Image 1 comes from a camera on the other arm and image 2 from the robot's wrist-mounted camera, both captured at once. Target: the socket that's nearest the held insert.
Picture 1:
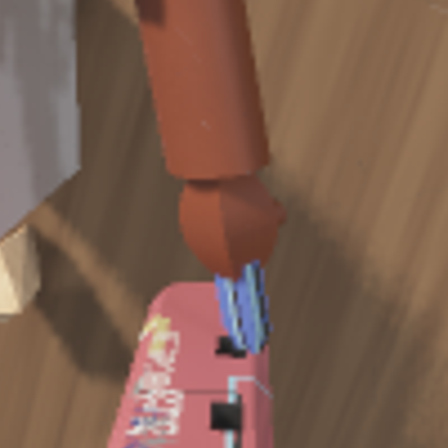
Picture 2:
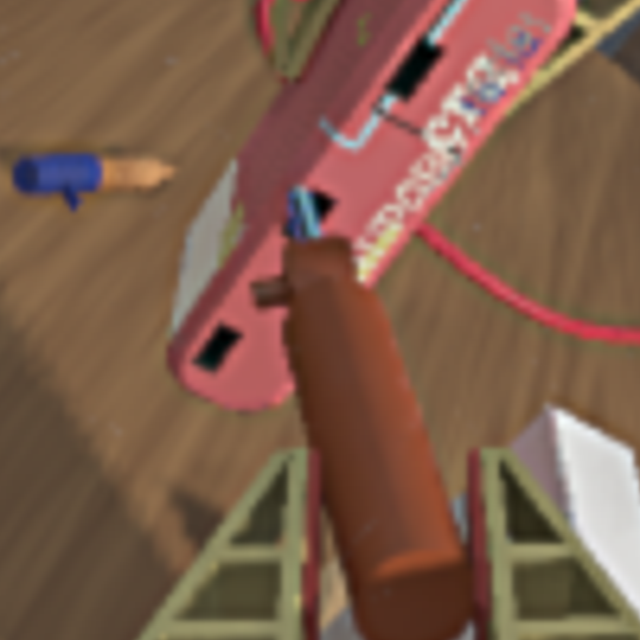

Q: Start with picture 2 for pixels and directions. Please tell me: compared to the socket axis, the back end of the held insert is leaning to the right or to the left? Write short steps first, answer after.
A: Tip at [296, 201]
50 mm back along its center line: [371, 454]
If it were straight, that would be at [278, 455]
The difference has a component of 93.3 px to the right
At about 9.15 px/mm, that's 93.3 / 9.15 = 10.2 mm
Its back end leans asin(10.2 / 50) = 12° that way, so its tip points to the left
Answer: Right
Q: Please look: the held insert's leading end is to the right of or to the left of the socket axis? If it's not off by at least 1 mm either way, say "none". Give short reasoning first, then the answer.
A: Tip at [296, 201], socket at [308, 218]
Gap along the axis ≈ 0.4 mm
Pushed straight in, it lands at [296, 199]
Its miss has a component of 12.7 px to the left
Scale that way ≈ 7.35 px/mm
Offset = 12.7 / 7.35 = 1.7 mm
Answer: Left
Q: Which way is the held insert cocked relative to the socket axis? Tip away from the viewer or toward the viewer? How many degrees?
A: 0°
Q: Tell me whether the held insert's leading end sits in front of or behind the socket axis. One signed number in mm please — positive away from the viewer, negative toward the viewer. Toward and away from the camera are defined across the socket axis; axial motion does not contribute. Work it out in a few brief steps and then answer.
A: Picture 2: tip at [296, 201], socket at [308, 218]
Picture 1: tip at [249, 348], socket at [230, 346]
Let g be the gap along the axis, d the offset away from picture 2's camera, and s the offset to the right in picture 2
s ≈ -1.7 mm
In picture 2 it looks -2.1 mm out along the axis: 0.56 g + 0.83 d + 0.01 s = -2.1
In picture 1 it looks -0.2 mm out along the axis: 0.95 g + 0.29 d - 0.14 s = -0.2
Solving: g = 0.4 mm, d = -2.8 mm
Answer: -2.8
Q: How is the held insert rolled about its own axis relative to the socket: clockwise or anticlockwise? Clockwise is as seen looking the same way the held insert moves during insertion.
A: Anticlockwise
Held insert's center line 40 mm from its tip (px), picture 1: [203, 80]
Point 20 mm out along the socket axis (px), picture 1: [234, 214]
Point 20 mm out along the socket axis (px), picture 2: [302, 307]
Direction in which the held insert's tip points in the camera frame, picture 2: [-0.21, -0.65, 0.73]
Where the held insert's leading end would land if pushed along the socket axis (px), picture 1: [249, 351]
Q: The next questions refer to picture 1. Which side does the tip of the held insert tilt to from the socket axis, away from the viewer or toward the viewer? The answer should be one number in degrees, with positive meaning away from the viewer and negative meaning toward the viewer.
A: 5
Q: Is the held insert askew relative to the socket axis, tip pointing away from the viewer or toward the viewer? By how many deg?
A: Away, 5°
